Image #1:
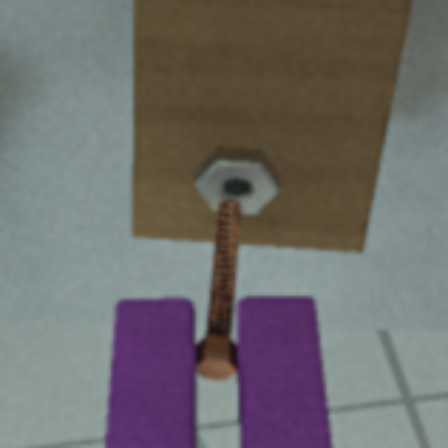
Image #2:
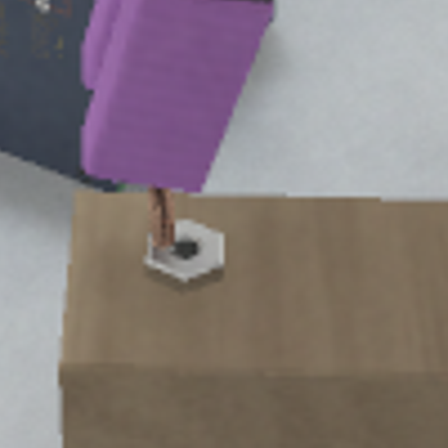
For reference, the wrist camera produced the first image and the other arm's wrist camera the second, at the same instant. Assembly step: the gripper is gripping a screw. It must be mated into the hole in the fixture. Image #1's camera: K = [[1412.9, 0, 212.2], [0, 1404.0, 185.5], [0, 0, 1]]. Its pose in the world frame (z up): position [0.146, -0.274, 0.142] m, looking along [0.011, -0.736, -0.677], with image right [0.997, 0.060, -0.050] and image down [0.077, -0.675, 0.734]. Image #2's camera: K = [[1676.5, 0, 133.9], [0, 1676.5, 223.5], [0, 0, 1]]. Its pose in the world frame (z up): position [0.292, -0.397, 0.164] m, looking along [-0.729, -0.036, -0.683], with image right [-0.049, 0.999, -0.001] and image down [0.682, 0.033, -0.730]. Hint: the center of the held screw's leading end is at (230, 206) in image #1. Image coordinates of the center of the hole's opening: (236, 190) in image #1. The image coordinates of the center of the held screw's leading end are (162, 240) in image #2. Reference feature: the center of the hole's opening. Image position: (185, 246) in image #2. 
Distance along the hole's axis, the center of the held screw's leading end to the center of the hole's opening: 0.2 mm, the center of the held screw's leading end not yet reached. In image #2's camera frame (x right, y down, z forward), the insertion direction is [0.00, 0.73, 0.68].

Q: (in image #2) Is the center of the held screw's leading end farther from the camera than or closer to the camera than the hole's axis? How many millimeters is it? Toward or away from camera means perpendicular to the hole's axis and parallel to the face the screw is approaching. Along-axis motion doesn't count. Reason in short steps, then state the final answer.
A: Image #2: tip at (162, 240), hole at (185, 246)
Image #1: tip at (230, 206), hole at (236, 190)
Let g be the gap along the axis, d the offset away from image #2's camera, and s the offset to the right in image #2
s ≈ -2.7 mm
In image #2 it looks 0.6 mm out along the axis: 0.72 g + 0.69 d + 0.01 s = 0.6
In image #1 it looks -0.7 mm across the axis (right is positive): -1.0 d + 0.02 s = -0.7
Solving: g = 0.3 mm, d = 0.6 mm
Answer: 0.6 mm farther
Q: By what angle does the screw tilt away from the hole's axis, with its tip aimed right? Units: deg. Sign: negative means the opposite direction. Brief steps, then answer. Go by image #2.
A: Tip at (162, 240)
10 mm back along its center line: (159, 175)
If it were straight, that would be at (163, 176)
The difference has a component of 4.1 px left
At about 8.82 px/mm, that's 4.1 / 8.82 = 0.5 mm
Its rear end leans asin(0.5 / 10) = 3° that way, so its tip points right
Answer: 3
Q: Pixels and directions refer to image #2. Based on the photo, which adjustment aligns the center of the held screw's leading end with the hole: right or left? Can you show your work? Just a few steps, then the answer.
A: Tip at (162, 240), hole at (185, 246)
Gap along the axis ≈ 0.2 mm
Pushed straight in, it lands at (162, 242)
Its miss has a component of 22.9 px left
Scale that way ≈ 8.52 px/mm
Offset = 22.9 / 8.52 = 2.7 mm
Answer: Right
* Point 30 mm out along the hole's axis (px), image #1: (226, 398)
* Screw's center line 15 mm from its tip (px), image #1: (221, 306)
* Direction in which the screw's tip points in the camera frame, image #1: [0.08, -0.76, 0.64]
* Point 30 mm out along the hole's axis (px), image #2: (191, 40)
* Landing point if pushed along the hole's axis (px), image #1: (230, 204)
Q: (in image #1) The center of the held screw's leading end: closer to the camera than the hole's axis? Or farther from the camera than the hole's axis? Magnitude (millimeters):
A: 2.7 mm farther
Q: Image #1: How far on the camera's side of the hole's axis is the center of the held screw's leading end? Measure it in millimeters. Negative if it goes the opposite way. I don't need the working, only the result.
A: -2.7
